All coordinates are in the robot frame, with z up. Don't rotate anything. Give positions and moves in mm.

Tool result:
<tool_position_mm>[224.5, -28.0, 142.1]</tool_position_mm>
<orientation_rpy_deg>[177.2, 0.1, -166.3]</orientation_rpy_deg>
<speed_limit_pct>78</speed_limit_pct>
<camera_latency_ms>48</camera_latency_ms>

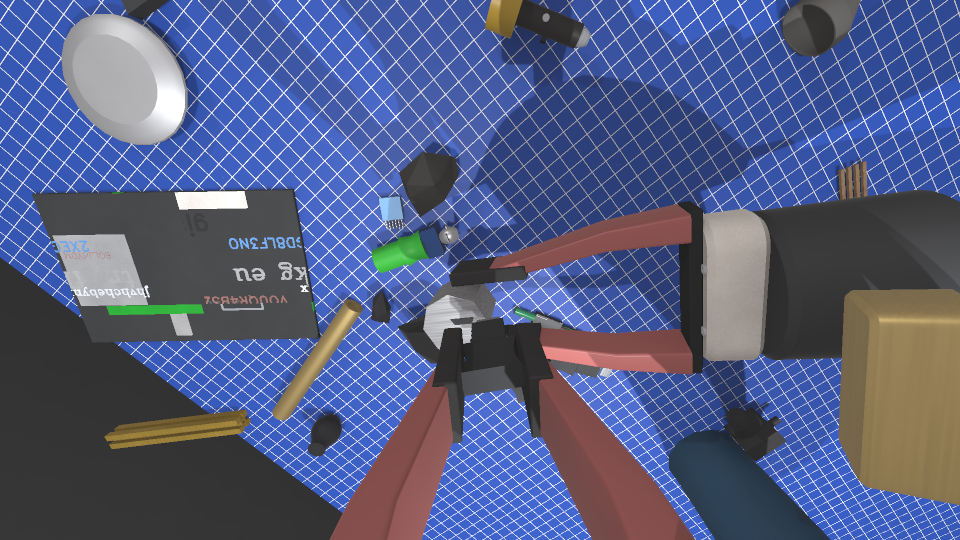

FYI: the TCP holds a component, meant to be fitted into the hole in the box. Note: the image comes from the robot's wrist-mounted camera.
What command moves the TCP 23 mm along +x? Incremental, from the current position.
[23.0, 0.0, 0.0]
